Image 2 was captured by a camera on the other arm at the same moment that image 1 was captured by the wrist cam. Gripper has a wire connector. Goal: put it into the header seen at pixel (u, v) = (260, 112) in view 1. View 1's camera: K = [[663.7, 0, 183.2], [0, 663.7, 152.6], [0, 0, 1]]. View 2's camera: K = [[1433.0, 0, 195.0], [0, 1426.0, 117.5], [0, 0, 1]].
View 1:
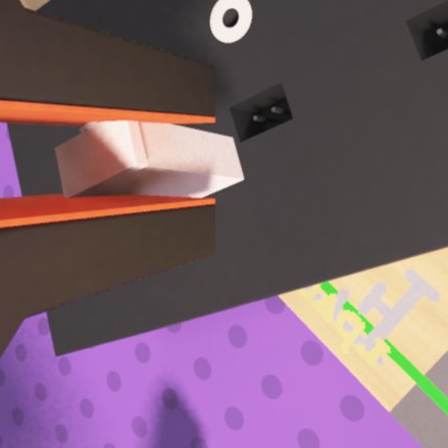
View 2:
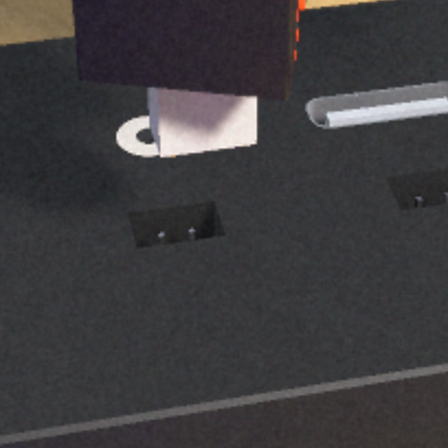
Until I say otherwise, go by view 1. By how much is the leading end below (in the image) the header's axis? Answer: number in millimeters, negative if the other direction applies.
+10.9

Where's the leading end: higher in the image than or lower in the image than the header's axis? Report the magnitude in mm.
Lower, 10.9 mm

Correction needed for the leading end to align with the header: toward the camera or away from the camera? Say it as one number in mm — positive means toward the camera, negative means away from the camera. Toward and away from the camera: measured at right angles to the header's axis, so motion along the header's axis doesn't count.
-6.6

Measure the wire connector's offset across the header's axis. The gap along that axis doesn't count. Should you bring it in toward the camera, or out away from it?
Out away from it

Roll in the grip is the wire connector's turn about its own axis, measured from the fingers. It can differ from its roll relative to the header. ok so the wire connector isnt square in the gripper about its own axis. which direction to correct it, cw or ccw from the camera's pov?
cw

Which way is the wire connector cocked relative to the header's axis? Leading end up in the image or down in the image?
Down

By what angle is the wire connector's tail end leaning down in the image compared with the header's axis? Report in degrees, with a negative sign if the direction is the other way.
-3

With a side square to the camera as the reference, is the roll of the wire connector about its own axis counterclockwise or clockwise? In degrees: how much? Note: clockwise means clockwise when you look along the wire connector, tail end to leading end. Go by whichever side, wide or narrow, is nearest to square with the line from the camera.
Counterclockwise, 27 deg

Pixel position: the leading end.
(209, 171)

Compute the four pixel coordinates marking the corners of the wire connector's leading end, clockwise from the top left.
(177, 164), (233, 137), (245, 179), (186, 204)

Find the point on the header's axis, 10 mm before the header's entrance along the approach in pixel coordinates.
(231, 107)

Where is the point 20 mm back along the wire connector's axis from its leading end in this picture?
(120, 159)

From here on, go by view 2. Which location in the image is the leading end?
(202, 137)

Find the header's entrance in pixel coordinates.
(176, 224)

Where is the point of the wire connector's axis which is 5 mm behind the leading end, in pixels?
(201, 101)

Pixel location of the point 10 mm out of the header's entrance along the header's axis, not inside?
(175, 166)

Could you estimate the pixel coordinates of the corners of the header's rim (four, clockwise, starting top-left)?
(127, 213), (214, 201), (226, 235), (136, 248)

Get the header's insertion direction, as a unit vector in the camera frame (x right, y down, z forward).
[0.01, 0.80, 0.60]

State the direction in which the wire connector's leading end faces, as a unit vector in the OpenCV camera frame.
[0.02, 0.84, 0.54]

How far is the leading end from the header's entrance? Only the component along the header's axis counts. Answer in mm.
24.1 mm

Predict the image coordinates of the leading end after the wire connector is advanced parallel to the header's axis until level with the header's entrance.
(203, 286)

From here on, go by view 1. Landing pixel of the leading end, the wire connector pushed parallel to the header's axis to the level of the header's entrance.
(284, 174)

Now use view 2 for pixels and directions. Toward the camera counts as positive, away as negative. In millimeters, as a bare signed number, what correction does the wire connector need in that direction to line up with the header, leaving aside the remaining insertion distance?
-12.3

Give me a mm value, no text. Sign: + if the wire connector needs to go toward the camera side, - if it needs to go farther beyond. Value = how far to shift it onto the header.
-12.3
